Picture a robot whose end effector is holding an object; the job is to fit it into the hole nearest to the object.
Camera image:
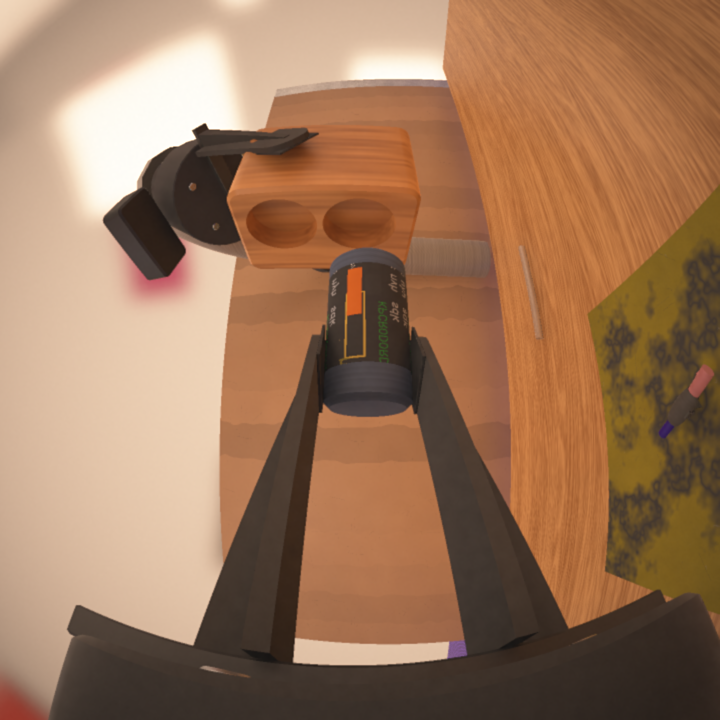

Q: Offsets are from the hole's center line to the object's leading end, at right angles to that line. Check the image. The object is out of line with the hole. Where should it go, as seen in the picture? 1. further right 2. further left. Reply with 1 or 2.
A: 2

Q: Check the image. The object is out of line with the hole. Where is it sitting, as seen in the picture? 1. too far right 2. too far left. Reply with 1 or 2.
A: 1

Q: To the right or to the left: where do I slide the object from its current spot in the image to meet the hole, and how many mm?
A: To the left, 3.3 mm
